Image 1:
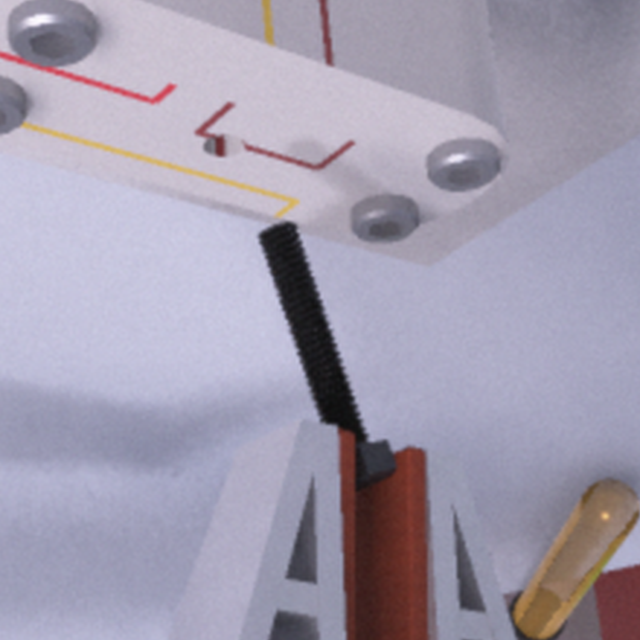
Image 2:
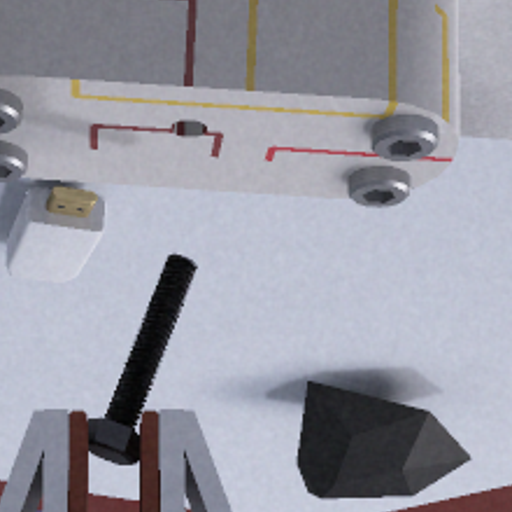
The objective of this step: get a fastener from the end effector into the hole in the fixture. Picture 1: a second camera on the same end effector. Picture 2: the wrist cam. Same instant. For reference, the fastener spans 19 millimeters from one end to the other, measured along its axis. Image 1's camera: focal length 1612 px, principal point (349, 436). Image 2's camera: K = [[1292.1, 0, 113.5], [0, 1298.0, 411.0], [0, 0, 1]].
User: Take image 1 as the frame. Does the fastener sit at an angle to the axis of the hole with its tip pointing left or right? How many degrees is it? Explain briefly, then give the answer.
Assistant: Tip at (276, 229)
10 mm back along its center line: (321, 362)
If it were straight, that would be at (288, 360)
The difference has a component of 33.9 px right
At about 14.61 px/mm, that's 33.9 / 14.61 = 2.3 mm
Its back end leans asin(2.3 / 10) = 13° that way, so its tip points left
=> 13° left
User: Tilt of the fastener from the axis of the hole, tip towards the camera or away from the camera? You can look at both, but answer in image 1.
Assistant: Towards
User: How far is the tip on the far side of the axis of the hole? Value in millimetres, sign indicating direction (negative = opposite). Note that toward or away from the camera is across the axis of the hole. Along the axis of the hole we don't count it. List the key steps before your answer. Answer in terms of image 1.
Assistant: Image 1: tip at (276, 229), hole at (224, 145)
Image 2: tip at (182, 261), hole at (189, 128)
Let g be the gap along the axis, d the offset away from image 1's camera, and s the offset to the right in image 1
s ≈ 3.3 mm
In image 1 it looks 6.0 mm out along the axis: 0.86 g + 0.51 d - 0.01 s = 6.0
In image 2 it looks 11.6 mm out along the axis: 0.89 g - 0.38 d + 0.25 s = 11.6
Solving: g = 10.0 mm, d = -5.0 mm
=> -5.0
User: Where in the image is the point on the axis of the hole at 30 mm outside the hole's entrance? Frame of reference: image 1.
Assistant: (254, 527)
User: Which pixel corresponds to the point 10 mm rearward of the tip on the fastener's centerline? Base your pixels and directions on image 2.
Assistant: (143, 361)
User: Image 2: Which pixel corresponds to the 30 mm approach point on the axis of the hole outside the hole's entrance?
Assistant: (171, 466)
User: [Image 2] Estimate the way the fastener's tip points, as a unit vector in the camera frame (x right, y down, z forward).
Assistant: [0.36, -0.90, 0.25]
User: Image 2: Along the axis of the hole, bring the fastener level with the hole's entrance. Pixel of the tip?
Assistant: (188, 159)
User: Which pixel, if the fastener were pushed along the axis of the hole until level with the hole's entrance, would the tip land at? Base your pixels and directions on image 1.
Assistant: (265, 106)
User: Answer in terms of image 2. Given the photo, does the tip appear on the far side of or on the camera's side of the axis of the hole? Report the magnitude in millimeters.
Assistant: 6.0 mm to the far side
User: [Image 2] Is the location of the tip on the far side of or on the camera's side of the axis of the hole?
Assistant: Far side
